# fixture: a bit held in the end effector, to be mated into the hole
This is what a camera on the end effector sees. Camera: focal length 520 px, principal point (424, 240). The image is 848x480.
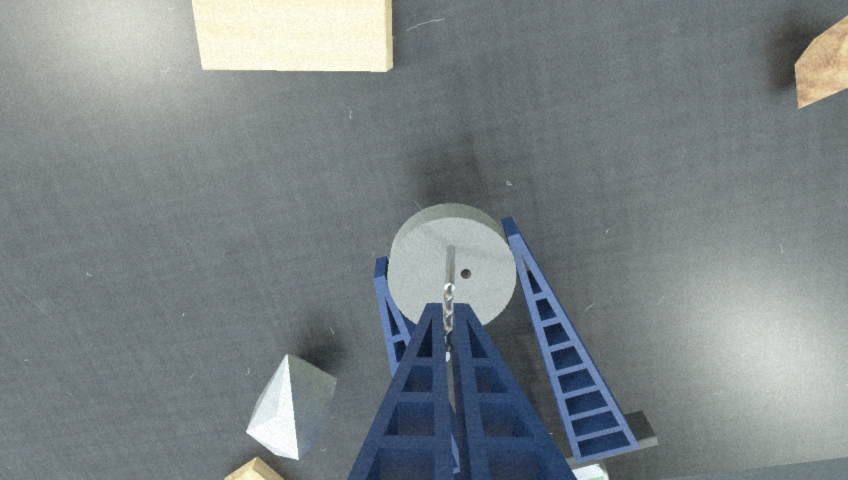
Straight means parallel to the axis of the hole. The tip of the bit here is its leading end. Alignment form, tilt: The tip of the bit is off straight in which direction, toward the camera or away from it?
The tip is off straight by 4° toward the camera.
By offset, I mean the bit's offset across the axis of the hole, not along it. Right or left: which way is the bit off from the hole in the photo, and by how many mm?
Left, 4.1 mm
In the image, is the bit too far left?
Yes
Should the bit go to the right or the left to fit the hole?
It should go to the right.
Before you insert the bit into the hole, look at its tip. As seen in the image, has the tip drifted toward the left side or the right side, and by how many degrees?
The right side, 4 degrees
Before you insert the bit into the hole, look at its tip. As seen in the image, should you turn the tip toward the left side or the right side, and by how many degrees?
The left side, 4 degrees
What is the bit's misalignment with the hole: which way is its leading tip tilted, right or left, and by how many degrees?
Right, 4 degrees
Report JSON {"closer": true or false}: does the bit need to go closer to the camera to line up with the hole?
{"closer": false}
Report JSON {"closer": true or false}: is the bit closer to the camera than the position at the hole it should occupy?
{"closer": true}
